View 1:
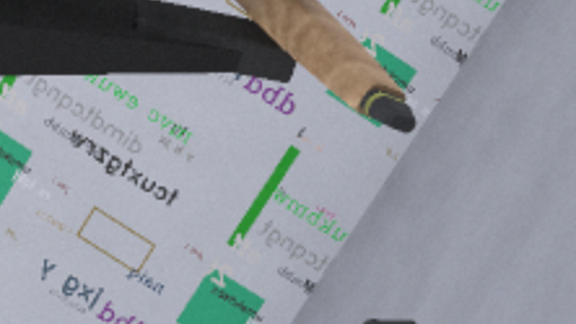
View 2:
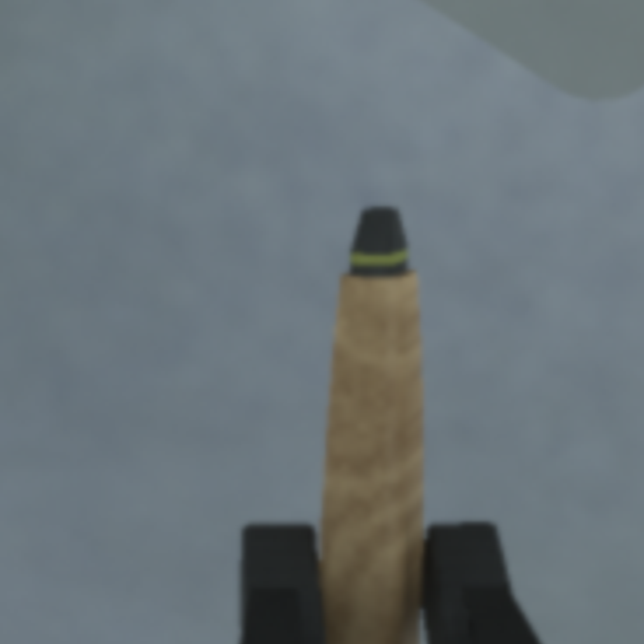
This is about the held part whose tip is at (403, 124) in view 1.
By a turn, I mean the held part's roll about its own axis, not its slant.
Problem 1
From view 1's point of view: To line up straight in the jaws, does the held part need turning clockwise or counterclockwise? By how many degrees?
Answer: counterclockwise, 18°
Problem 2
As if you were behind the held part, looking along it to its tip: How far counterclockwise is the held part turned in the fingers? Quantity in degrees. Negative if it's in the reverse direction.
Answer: 18
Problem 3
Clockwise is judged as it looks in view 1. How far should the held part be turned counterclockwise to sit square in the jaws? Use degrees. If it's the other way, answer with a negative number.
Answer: 18
